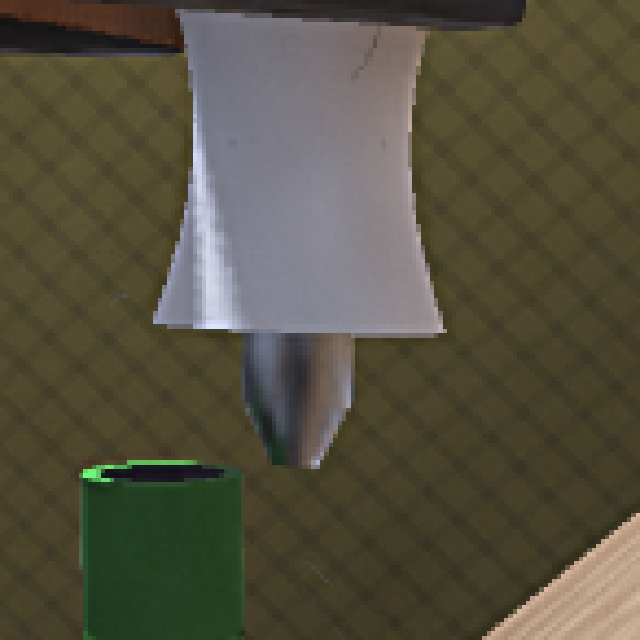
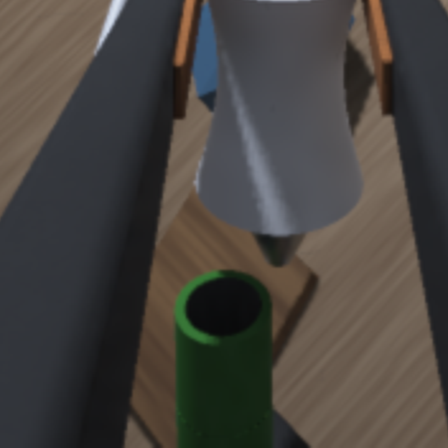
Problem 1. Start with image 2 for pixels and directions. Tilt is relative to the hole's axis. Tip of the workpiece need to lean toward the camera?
No
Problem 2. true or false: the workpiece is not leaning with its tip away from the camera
true
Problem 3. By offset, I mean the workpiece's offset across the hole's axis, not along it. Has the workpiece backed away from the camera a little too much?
Yes
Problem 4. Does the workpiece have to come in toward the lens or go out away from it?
in
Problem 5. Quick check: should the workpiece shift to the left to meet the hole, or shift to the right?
It should shift to the left.
